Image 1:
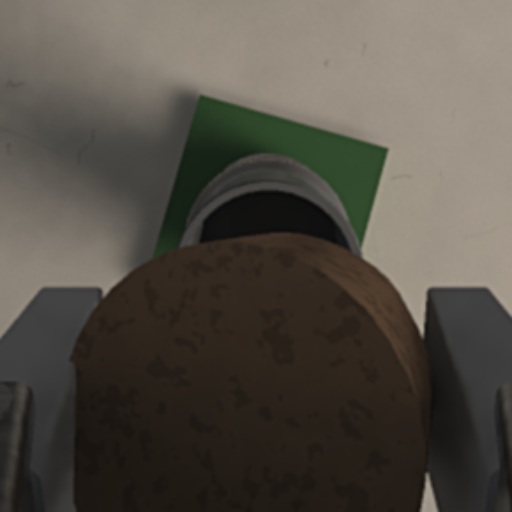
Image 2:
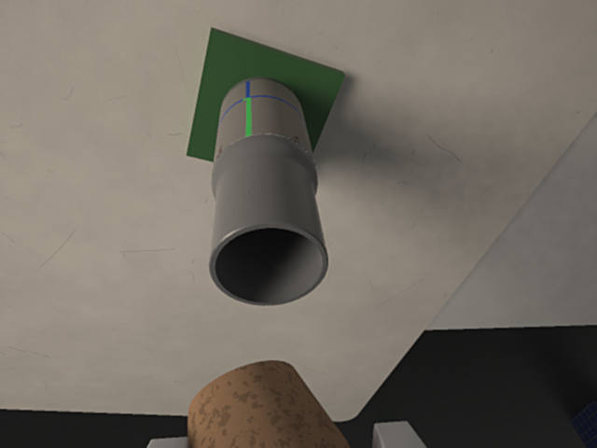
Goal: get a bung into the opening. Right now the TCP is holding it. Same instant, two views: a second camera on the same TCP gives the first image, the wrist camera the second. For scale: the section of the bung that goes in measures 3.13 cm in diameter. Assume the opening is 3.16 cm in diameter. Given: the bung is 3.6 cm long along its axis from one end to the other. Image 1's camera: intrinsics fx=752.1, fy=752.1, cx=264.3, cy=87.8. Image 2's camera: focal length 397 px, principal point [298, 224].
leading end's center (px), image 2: [244, 394]
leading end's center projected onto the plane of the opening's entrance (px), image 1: [306, 283]

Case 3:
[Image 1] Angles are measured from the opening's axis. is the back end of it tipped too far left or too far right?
left
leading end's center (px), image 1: [322, 341]
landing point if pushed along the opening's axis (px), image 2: [246, 266]
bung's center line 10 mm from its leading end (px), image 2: [259, 440]

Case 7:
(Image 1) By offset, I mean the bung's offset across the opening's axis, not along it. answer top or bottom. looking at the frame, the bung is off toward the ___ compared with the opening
bottom

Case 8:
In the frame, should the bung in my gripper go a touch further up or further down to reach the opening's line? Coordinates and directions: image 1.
up
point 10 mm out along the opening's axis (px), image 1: [269, 288]
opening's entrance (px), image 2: [269, 268]
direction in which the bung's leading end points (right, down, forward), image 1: [0.30, 0.08, 0.95]

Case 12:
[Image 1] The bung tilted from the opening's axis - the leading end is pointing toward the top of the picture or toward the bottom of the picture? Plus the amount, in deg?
down, 1 degree
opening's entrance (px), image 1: [268, 277]
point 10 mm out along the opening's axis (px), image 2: [270, 295]
